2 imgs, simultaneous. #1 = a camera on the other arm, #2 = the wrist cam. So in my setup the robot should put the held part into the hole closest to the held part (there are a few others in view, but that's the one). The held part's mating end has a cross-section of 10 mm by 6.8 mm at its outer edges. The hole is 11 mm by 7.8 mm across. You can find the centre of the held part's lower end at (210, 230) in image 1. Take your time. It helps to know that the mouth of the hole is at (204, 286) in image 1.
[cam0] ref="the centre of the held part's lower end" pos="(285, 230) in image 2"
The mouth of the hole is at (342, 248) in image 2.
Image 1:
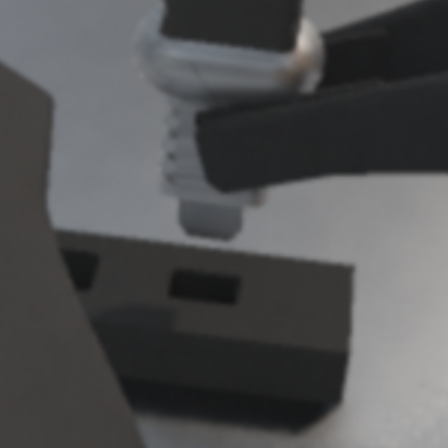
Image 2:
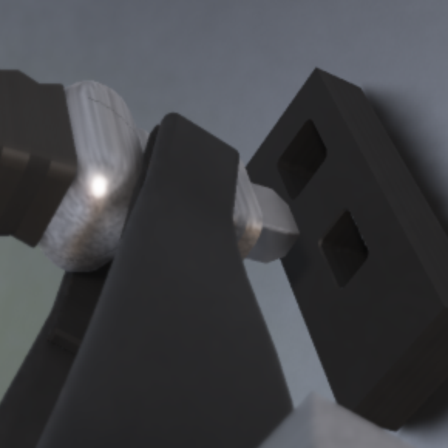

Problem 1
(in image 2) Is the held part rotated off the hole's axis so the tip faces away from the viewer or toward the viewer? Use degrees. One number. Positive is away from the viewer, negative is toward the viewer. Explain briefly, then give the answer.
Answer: If it were straight, the held part would be seen about 57° from end-on
It's seen about 59° from end-on
Its rear end leans 59 - 57 = 2° away from the viewer, so its tip points toward the viewer
Final answer: -2
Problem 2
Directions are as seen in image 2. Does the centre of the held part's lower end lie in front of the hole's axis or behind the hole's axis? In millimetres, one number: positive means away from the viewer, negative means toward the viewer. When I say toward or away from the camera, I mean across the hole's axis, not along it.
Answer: 0.0
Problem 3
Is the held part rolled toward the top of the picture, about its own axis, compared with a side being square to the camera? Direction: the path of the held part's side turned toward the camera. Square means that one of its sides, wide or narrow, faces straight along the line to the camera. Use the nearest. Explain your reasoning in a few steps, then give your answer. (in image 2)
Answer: Across its tip, its midline runs from (277, 241) to (294, 219)
Square to the camera, that would run from (281, 246) to (290, 215)
So it's rolled about 35° toward the bottom of the picture
Final answer: no
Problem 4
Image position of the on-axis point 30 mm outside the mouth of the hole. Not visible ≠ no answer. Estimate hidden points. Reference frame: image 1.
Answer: (220, 122)
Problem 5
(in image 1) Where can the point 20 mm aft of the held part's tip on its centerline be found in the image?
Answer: (221, 121)
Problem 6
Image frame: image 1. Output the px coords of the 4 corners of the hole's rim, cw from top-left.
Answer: (172, 268), (240, 276), (236, 304), (166, 296)
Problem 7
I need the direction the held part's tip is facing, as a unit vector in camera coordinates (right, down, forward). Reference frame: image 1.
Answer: [-0.06, 0.79, 0.61]
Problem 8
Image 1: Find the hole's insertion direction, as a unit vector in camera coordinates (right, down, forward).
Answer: [-0.06, 0.82, 0.57]
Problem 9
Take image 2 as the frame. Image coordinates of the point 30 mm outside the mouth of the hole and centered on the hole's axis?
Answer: (174, 192)
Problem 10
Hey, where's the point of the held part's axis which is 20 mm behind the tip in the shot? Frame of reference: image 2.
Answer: (165, 196)
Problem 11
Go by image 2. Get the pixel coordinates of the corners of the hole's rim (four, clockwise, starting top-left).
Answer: (345, 207), (368, 254), (339, 290), (318, 242)
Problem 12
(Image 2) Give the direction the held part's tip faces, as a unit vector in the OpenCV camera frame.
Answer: [0.81, 0.23, 0.54]
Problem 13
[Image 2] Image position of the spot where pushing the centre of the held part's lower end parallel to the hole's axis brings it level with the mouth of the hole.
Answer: (342, 249)
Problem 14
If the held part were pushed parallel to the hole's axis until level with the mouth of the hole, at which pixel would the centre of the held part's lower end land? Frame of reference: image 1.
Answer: (204, 286)
